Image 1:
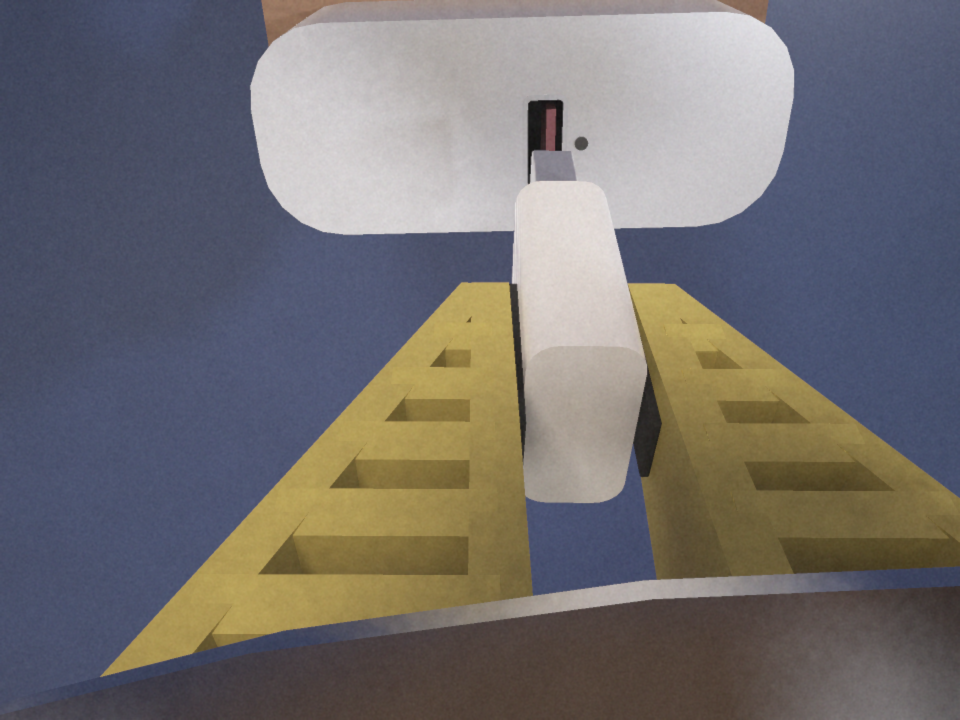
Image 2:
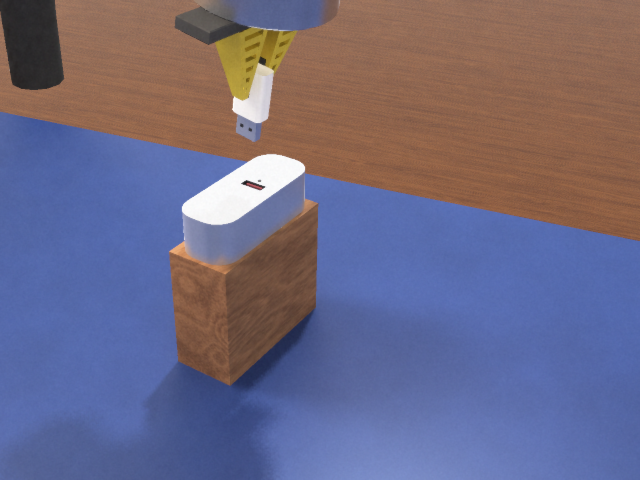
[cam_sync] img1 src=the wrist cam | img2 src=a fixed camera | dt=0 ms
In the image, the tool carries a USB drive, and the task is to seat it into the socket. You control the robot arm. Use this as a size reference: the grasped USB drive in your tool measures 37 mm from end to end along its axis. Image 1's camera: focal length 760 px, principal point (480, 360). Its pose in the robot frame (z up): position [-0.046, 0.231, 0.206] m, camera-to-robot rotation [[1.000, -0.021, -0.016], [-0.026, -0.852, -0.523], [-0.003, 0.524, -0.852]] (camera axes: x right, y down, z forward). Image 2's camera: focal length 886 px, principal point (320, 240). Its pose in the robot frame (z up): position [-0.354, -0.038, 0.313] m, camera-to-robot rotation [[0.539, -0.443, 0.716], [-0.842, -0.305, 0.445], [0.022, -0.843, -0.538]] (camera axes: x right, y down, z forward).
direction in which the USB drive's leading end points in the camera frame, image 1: [0.01, -0.65, 0.76]
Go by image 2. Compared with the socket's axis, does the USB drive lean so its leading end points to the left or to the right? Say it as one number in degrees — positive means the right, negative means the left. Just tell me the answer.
-7
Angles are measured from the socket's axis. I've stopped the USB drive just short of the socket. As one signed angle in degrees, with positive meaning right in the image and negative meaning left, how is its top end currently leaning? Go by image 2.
7°
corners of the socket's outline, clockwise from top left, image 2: (240, 183), (246, 179), (266, 186), (260, 190)
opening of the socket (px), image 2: (253, 185)
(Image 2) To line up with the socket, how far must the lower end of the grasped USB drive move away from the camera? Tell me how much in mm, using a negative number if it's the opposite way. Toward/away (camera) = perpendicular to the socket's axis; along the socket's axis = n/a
0.3
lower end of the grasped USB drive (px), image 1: (548, 198)
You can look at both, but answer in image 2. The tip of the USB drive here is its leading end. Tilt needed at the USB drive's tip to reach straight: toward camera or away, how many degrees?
Toward, 6°
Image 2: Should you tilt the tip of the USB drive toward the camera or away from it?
toward
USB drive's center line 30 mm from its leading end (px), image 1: (570, 369)
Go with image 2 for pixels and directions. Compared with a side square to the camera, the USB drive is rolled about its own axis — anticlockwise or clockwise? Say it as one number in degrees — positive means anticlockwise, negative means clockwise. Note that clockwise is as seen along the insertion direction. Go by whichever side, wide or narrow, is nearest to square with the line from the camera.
-35
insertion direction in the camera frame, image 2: [-0.02, 0.84, 0.54]
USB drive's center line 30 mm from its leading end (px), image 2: (253, 81)
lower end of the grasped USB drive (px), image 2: (247, 135)
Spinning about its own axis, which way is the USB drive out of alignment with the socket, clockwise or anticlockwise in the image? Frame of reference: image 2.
It's out clockwise.
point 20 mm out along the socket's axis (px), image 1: (556, 188)
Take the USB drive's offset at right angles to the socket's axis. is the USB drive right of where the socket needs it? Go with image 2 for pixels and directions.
no
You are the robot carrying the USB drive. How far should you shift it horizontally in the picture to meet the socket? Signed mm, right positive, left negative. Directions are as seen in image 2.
+2.2 mm
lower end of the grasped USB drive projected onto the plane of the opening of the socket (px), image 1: (534, 133)
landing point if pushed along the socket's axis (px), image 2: (249, 185)
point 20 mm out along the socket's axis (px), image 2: (252, 150)
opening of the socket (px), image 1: (544, 143)
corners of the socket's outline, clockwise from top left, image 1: (527, 100), (563, 99), (560, 185), (527, 185)
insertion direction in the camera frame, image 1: [0.00, -0.52, 0.85]
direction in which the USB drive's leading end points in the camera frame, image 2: [-0.15, 0.78, 0.61]
